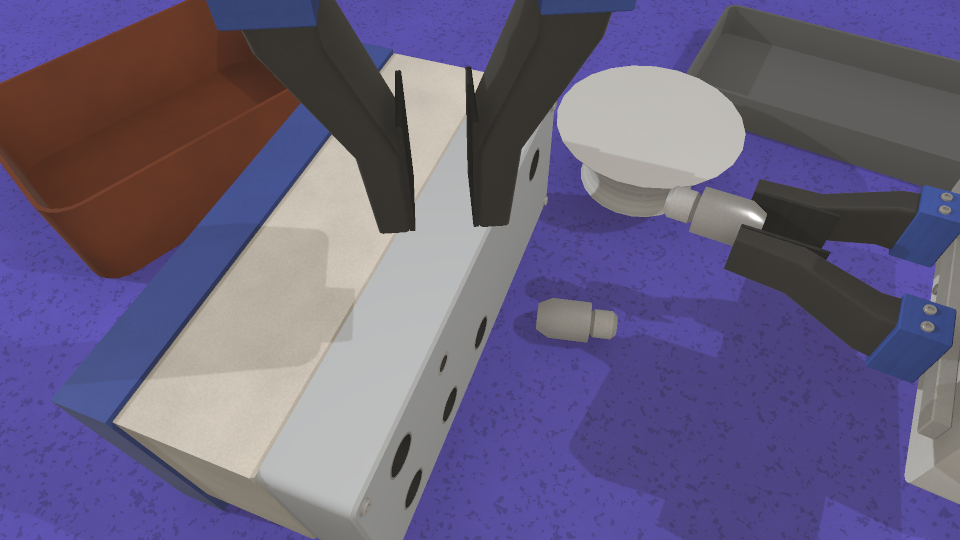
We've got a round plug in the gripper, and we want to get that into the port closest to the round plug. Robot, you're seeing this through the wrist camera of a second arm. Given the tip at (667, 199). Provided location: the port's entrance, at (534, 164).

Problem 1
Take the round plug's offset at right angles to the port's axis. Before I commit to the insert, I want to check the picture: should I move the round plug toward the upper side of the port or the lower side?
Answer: Move it toward the upper side in the picture.

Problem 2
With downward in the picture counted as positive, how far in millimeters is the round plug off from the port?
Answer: +1 mm

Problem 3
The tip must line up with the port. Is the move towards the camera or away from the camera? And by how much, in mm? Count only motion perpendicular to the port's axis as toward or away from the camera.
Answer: Hard to tell from this view: somewhere between 3 mm towards and 8 mm away. I'd look again from closer, or from another side.

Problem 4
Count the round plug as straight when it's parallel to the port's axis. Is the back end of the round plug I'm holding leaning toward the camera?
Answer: Yes.

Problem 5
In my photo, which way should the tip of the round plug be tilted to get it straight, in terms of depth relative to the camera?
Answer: Toward the camera

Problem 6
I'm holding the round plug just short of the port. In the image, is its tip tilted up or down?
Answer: Up

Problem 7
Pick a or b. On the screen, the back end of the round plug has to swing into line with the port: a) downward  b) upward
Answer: b

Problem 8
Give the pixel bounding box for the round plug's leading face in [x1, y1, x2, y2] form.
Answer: [663, 188, 671, 210]

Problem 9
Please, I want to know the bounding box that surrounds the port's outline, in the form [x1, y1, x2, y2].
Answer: [529, 149, 539, 180]

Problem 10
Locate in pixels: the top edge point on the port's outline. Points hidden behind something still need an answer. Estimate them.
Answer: (538, 149)

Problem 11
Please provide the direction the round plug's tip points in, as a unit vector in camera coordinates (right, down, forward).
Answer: [-0.87, -0.35, 0.35]

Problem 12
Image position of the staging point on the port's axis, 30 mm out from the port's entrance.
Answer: (595, 179)

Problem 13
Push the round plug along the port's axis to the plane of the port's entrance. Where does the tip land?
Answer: (534, 167)

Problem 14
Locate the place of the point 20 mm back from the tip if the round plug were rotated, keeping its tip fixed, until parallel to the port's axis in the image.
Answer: (712, 210)

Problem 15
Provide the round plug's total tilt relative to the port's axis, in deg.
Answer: 9
